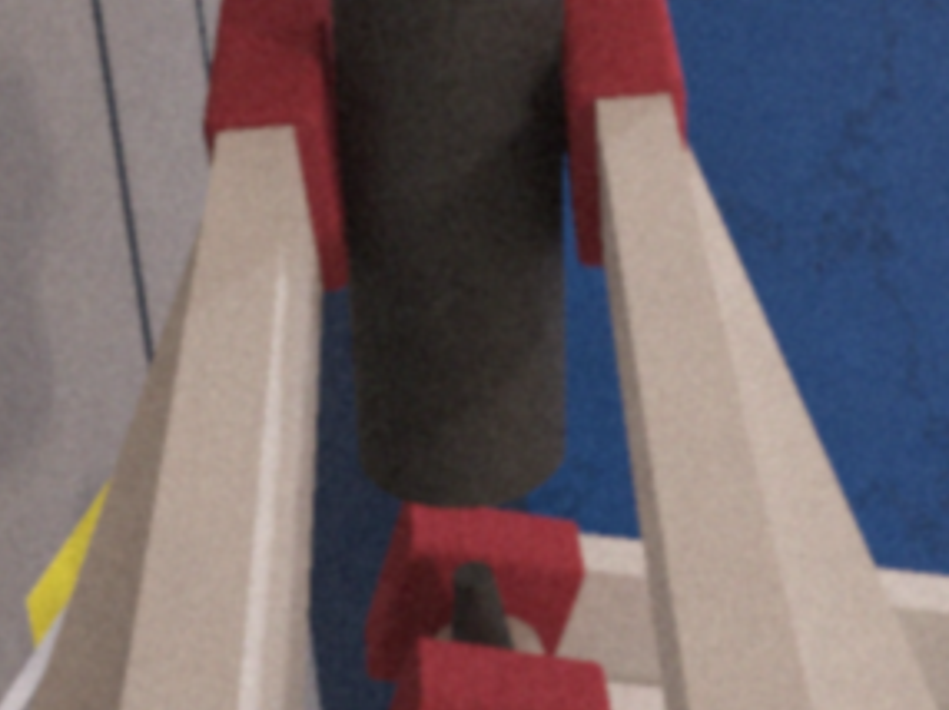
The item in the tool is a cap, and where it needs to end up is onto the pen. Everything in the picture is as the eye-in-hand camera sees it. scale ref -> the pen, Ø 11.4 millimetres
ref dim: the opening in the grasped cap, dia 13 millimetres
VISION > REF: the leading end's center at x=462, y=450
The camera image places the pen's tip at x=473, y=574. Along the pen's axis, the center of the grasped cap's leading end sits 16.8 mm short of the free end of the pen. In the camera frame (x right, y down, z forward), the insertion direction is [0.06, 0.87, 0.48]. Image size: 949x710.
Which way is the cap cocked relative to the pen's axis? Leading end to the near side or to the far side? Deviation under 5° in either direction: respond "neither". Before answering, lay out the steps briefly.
If it were straight, the cap would be seen about 53° from end-on
It's seen about 56° from end-on
Its rear end leans 56 - 53 = 3° to the far side, so its leading end points to the near side
Answer: neither
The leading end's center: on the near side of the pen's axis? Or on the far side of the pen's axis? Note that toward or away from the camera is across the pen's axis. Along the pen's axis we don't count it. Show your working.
Leading end at x=462, y=450, pen at x=473, y=574
Gap along the axis ≈ 16.8 mm
Pushed straight on, it lands at x=482, y=611
Its miss has a component of 38.4 px to the near side
Scale that way ≈ 8.06 px/mm
Offset = 38.4 / 8.06 = 4.8 mm
Answer: near side
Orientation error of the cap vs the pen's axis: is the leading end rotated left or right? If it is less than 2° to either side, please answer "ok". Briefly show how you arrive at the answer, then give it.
Leading end at x=462, y=450
30 mm back along its center line: x=450, y=99
If it were straight, that would be at x=420, y=111
The difference has a component of 32.0 px right
At about 14.1 px/mm, that's 32.0 / 14.1 = 2.3 mm
Its rear end leans asin(2.3 / 30) = 4° that way, so its leading end points left
Answer: left
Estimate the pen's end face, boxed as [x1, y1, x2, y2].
[453, 560, 492, 587]
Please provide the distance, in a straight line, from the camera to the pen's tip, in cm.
15.6 cm
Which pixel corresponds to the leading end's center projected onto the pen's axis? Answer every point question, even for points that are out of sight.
x=452, y=415
